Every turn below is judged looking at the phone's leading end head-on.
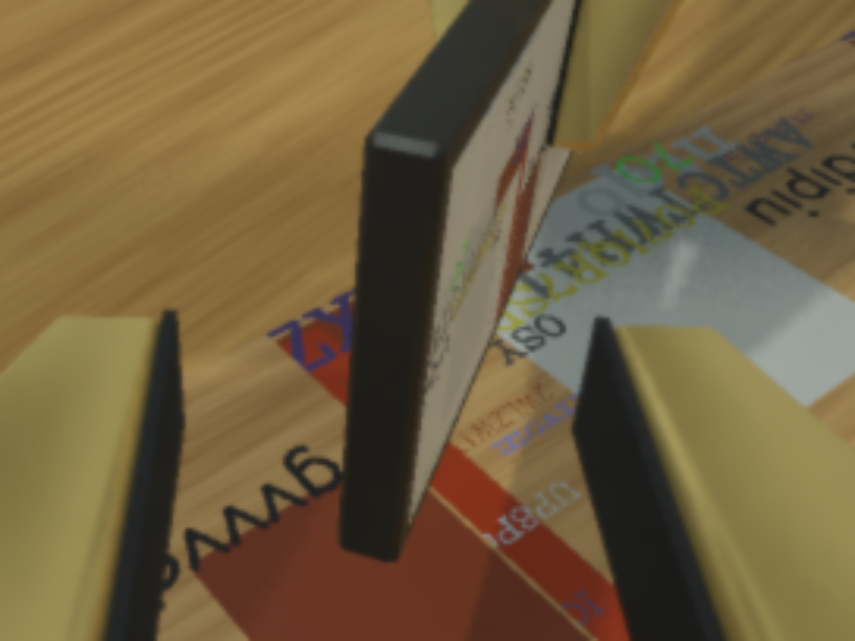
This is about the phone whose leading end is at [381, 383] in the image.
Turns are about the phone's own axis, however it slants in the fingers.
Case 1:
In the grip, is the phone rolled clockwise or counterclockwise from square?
clockwise
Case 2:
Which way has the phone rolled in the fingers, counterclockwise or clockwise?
clockwise
